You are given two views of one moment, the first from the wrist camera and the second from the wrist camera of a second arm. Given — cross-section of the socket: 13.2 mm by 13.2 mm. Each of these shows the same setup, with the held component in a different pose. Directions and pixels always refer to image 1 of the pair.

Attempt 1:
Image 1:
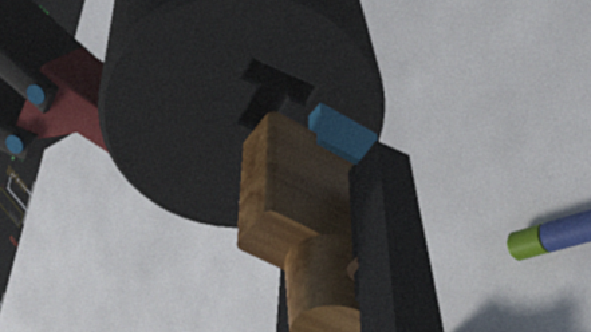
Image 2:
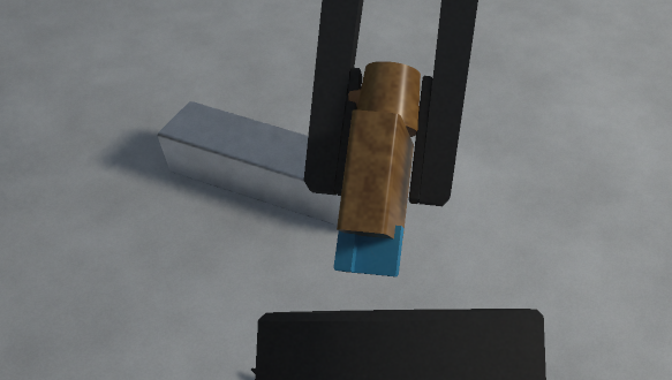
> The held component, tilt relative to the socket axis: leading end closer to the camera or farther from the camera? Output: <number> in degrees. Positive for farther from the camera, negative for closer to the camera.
-4

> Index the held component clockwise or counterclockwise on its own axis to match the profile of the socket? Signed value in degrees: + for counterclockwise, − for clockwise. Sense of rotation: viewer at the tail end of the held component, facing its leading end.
5

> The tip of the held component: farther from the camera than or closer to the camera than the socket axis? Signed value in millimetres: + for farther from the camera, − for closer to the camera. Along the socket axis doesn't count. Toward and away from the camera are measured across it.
5.1

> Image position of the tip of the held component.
(328, 139)

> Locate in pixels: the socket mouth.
(268, 101)

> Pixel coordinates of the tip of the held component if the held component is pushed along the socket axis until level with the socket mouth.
(324, 116)

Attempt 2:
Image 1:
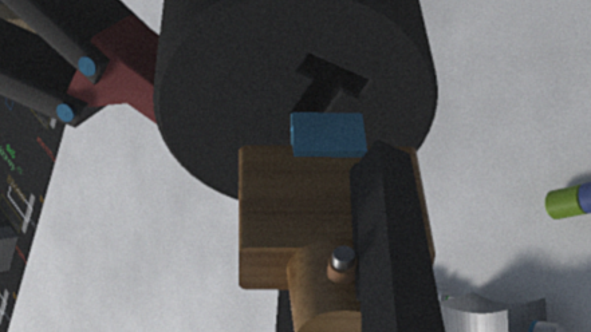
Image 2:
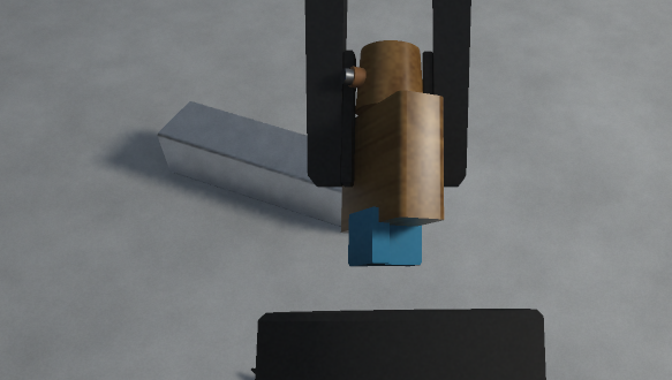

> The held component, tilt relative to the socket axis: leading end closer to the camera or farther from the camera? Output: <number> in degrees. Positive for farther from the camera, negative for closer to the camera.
0

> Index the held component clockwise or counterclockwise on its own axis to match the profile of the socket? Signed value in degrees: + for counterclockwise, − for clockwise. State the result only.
-27

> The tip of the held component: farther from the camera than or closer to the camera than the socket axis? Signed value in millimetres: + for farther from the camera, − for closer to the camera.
3.5

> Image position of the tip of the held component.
(324, 138)

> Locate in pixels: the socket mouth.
(322, 93)

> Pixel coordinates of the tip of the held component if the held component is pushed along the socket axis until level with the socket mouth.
(322, 107)

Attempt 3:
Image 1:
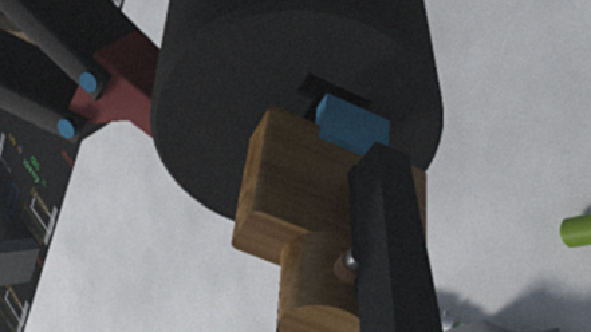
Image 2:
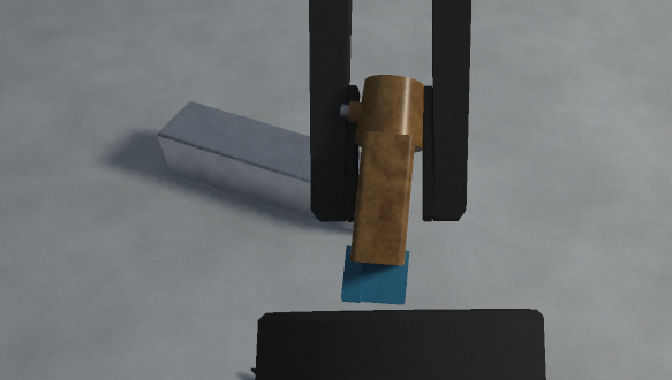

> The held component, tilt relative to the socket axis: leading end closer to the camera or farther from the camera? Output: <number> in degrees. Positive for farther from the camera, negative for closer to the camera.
-2

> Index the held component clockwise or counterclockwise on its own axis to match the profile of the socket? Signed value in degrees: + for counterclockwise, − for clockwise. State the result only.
-3

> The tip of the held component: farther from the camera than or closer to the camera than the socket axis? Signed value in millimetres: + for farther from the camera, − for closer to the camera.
2.0

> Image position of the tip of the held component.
(341, 128)

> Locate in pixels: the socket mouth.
(323, 114)

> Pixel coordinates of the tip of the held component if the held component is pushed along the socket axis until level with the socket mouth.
(341, 122)

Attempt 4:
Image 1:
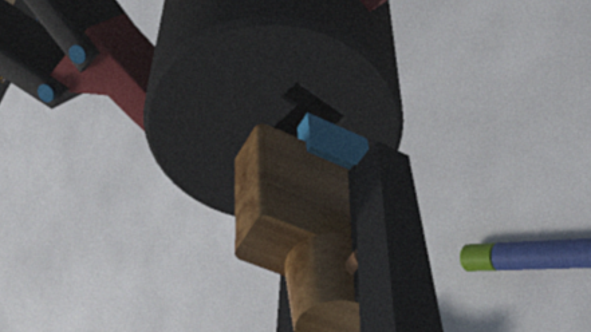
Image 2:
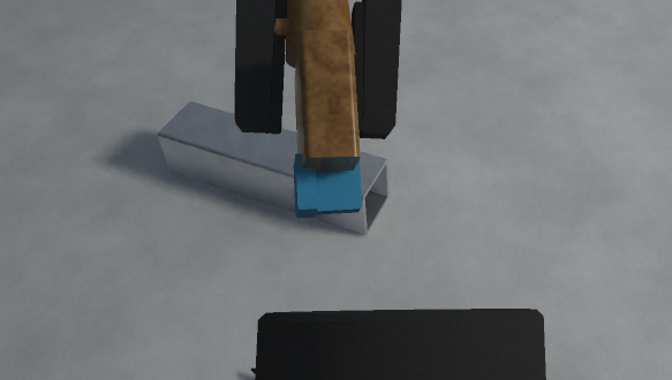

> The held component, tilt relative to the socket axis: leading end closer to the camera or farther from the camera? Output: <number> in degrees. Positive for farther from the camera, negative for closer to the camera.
4

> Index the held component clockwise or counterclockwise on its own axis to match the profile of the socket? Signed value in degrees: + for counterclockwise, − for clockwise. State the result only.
-11

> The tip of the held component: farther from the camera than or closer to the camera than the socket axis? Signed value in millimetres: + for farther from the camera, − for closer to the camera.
-8.4

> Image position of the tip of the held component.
(320, 149)

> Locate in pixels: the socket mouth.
(300, 120)

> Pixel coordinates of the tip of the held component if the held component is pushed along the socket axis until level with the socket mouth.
(318, 87)

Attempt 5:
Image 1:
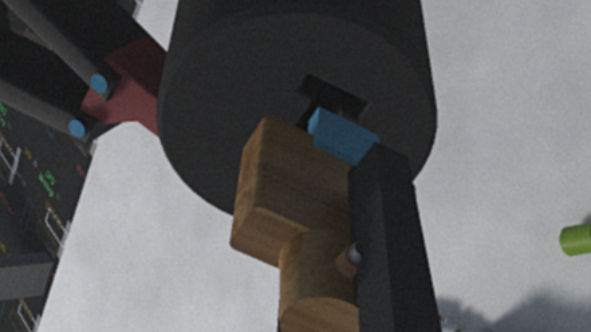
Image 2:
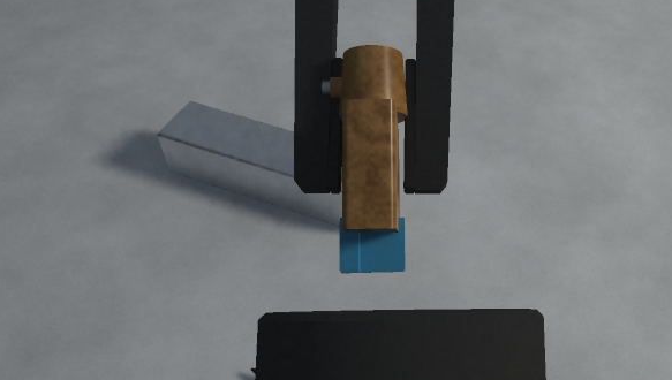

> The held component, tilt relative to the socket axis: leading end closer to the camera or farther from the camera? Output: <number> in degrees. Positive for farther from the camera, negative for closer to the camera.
2

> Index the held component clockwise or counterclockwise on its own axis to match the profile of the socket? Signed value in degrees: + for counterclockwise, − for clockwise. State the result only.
0

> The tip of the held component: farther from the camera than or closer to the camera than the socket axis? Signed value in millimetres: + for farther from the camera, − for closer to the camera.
1.2

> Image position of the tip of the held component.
(331, 143)

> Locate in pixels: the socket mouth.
(322, 114)

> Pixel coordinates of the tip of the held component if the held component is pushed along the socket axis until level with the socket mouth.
(331, 119)

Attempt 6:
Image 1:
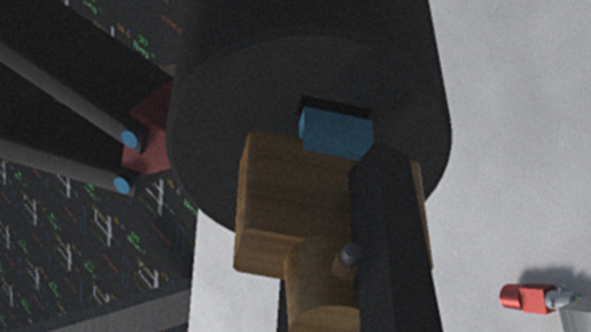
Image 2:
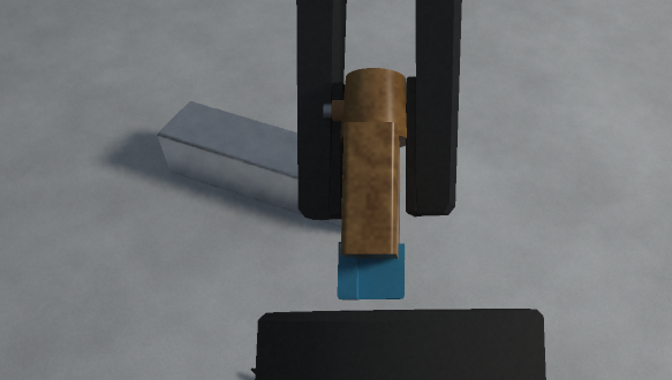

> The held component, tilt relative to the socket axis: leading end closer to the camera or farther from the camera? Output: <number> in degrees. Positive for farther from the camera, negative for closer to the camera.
0

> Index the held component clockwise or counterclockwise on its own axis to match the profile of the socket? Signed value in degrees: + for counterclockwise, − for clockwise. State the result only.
0

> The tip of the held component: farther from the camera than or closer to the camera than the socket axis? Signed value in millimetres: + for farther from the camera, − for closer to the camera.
0.0

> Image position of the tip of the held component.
(328, 138)

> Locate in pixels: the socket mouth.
(328, 130)

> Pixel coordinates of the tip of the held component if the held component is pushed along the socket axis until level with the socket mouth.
(328, 131)
